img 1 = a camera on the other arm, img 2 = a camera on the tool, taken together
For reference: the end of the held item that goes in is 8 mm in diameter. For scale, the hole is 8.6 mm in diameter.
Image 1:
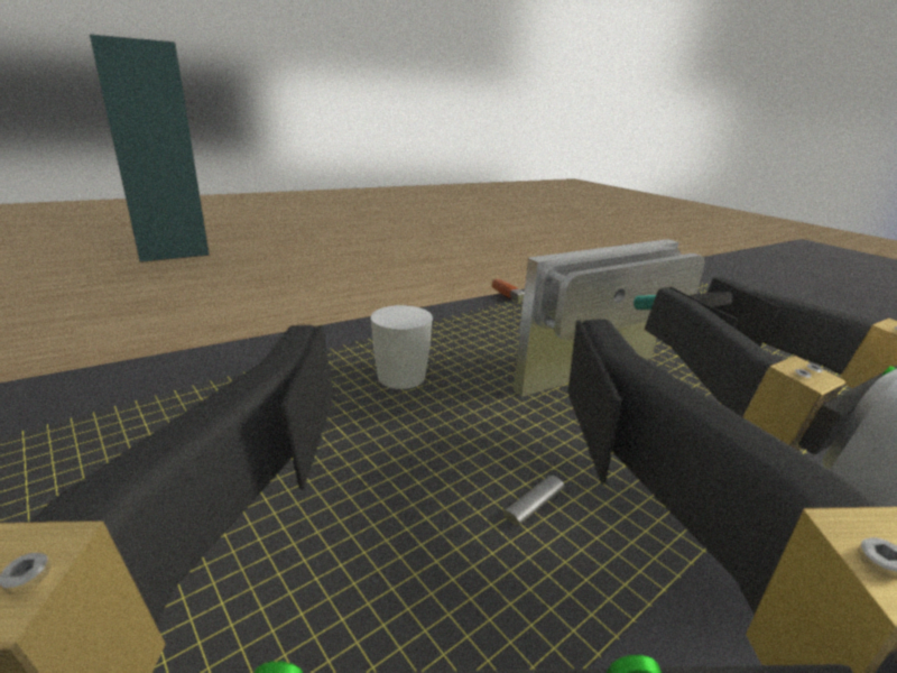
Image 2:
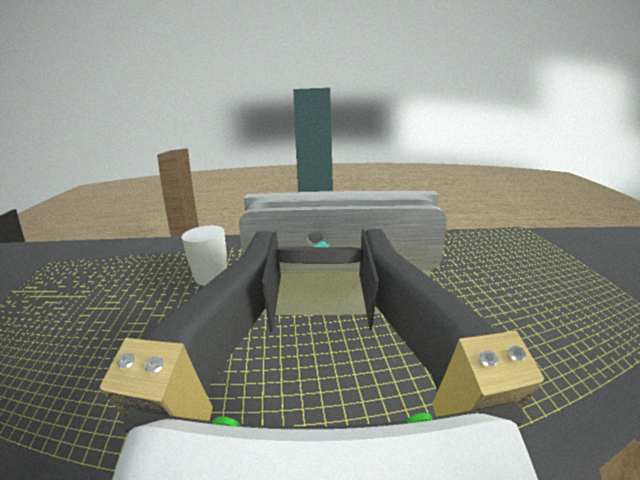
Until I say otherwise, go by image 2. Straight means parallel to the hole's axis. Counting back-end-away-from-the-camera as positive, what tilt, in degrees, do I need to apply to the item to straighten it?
21 degrees
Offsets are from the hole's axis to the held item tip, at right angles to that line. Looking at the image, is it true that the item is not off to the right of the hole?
No
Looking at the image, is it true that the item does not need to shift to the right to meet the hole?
Yes
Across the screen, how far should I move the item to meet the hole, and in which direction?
4.4 mm to the left
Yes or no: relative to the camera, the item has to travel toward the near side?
Yes
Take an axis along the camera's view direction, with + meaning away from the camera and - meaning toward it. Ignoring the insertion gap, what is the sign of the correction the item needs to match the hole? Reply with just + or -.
-
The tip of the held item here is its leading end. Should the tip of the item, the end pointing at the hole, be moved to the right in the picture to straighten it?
No
